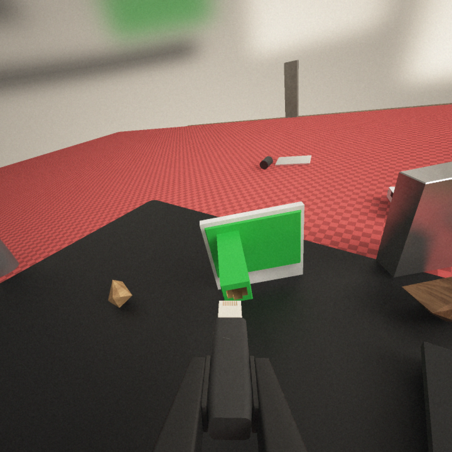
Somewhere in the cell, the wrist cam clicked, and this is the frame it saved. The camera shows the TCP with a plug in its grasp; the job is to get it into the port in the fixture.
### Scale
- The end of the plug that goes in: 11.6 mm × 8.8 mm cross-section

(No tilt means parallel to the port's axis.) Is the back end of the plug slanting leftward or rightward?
It slants leftward.
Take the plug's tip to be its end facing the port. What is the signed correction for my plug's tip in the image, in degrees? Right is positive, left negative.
-4.3°
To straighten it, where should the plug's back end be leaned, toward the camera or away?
It should be leaned away from the camera.
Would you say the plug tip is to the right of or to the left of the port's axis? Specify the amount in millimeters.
Left, 4.7 mm
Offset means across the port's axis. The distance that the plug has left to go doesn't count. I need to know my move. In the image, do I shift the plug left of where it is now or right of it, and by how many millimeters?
Right of it, 4.7 mm
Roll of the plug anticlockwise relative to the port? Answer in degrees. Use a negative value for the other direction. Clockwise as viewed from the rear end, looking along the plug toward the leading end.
-9.9
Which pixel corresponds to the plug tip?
(230, 305)
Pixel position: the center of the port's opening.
(237, 292)
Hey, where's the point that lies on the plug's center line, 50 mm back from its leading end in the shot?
(229, 414)
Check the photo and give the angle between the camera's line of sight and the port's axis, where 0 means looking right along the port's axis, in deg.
49.9°
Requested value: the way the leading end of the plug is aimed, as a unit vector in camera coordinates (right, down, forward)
[0.02, -0.40, 0.92]
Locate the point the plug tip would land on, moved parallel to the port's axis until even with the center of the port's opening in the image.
(228, 294)
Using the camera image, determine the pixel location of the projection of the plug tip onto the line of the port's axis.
(238, 303)
